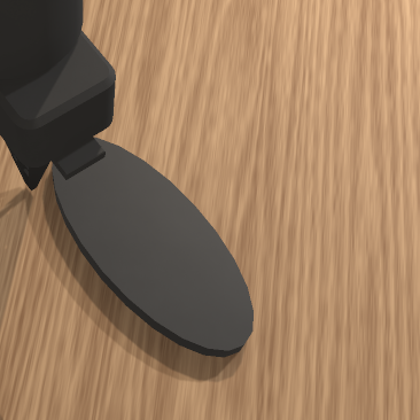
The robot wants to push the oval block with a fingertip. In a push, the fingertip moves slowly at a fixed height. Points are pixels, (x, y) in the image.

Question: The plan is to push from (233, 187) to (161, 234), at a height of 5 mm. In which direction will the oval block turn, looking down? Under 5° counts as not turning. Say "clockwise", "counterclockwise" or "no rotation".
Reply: no rotation
